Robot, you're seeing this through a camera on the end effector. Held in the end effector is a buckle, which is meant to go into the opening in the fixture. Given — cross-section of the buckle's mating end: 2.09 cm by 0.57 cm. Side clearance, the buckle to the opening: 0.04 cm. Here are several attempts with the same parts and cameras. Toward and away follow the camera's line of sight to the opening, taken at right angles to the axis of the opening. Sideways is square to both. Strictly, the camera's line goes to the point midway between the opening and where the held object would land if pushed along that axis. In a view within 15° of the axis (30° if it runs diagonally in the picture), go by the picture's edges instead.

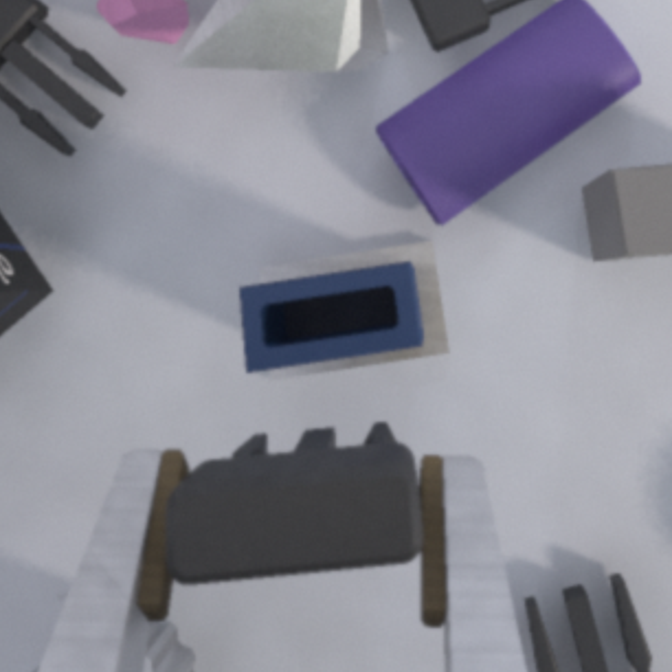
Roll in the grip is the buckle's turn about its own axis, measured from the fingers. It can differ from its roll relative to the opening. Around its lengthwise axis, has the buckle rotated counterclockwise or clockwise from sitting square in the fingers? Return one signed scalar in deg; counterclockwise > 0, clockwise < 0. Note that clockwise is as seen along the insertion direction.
5.9

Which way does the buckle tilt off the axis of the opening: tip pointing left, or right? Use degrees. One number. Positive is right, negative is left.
-2.2

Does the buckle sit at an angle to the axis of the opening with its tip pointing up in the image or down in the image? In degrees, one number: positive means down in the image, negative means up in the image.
-0.5

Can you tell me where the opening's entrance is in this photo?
[329, 316]

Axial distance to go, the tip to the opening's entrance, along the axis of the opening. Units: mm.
Hard to tell when looking along the axis: roughly 12 to 30 mm. A side view would help.

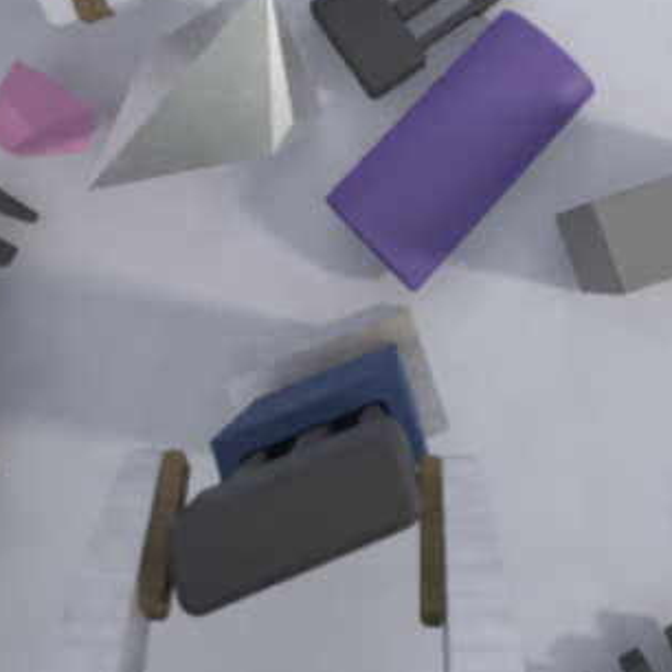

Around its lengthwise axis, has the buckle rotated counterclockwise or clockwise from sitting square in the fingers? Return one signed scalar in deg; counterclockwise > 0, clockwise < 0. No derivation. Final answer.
21.1

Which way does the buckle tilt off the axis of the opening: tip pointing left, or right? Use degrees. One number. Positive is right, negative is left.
0.0

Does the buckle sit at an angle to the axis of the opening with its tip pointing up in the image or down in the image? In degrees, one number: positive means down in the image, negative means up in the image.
0.0

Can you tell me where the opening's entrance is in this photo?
[319, 451]

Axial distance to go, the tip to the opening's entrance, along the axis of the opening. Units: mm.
Hard to tell when looking along the axis: roughly 0 to 14 mm. A side view would help.

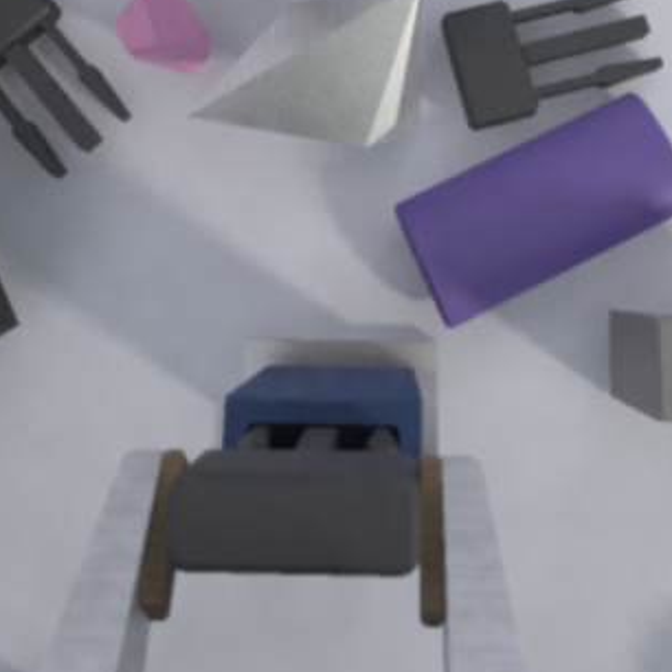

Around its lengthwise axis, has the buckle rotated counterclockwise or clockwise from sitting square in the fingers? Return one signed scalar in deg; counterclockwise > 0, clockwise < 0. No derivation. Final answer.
0.0

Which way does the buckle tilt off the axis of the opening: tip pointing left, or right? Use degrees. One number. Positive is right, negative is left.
0.0

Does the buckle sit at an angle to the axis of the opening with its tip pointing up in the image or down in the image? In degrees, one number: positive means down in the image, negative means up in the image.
0.0

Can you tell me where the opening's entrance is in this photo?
[321, 449]

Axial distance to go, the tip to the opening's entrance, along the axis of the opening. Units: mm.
Hard to tell when looking along the axis: roughly 0 to 15 mm. A side view would help.

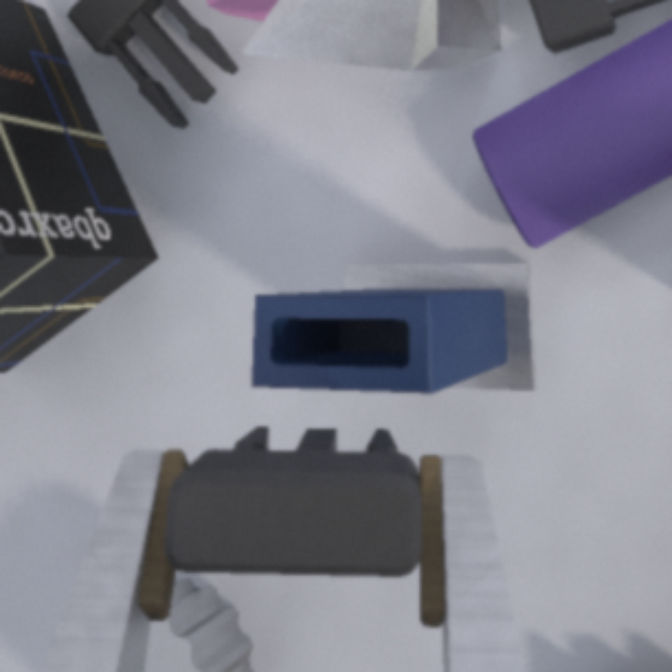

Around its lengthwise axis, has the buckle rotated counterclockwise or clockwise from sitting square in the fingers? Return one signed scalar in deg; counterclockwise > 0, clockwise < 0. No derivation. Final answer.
0.0

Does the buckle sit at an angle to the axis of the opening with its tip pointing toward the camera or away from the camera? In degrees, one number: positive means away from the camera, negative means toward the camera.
18.0

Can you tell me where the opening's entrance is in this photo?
[338, 342]

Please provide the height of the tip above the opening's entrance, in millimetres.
3.5 mm

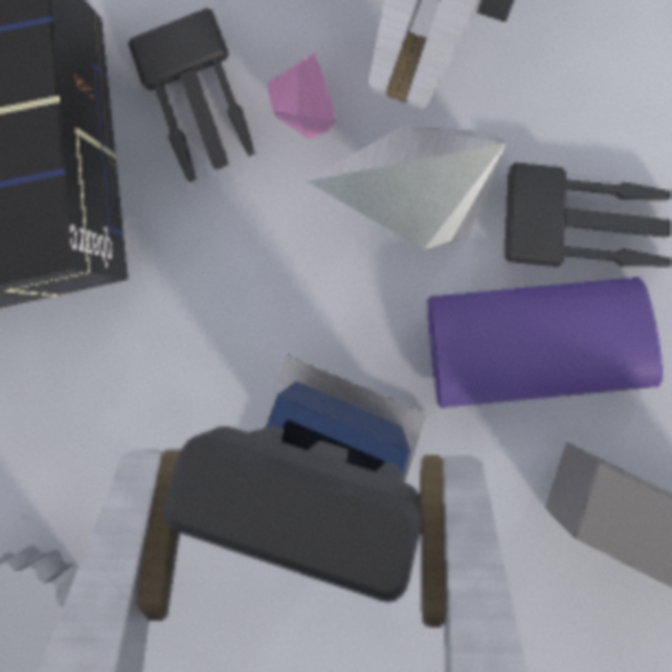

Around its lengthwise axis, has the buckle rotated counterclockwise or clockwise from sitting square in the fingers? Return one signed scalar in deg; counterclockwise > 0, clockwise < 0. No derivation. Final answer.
-14.2

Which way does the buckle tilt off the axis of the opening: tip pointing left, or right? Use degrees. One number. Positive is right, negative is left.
2.7

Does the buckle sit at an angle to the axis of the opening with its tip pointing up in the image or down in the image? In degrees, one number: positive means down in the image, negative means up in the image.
1.1

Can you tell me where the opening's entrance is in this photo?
[331, 457]

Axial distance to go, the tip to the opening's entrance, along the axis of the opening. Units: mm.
Hard to tell when looking along the axis: roughly 57 to 79 mm. A side view would help.

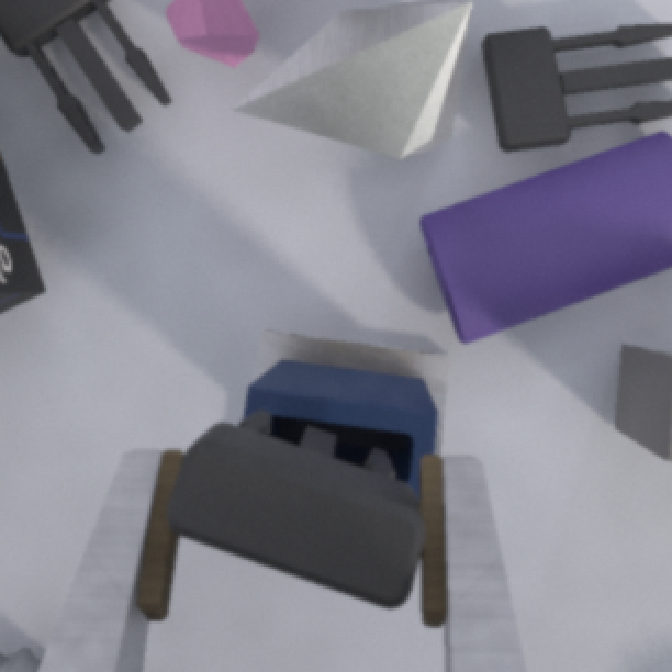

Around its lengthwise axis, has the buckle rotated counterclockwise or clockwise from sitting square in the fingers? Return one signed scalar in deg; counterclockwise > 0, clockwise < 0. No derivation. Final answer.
-15.7

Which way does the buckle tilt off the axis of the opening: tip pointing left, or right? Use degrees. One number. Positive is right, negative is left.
-0.9

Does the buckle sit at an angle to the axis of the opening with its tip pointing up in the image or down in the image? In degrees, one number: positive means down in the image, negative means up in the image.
0.3

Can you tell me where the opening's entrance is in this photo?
[336, 449]

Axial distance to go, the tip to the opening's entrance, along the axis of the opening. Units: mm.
Hard to tell when looking along the axis: roughly 3 to 19 mm. A side view would help.

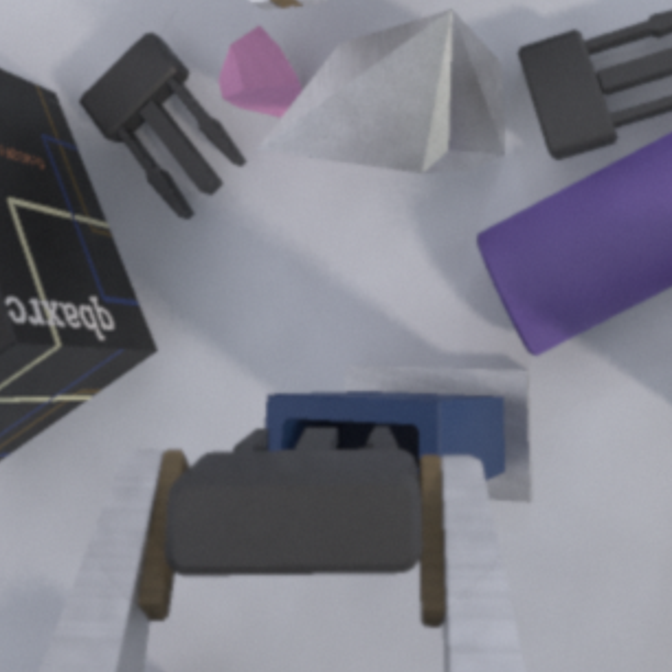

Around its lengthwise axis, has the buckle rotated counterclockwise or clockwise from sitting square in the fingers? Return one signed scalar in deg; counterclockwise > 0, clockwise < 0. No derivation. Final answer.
1.7

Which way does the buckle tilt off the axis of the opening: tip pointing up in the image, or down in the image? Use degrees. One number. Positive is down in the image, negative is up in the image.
-7.8

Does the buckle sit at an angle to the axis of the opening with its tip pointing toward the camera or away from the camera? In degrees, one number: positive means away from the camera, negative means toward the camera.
15.6

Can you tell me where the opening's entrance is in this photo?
[348, 445]

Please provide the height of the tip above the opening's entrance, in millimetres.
12.2 mm
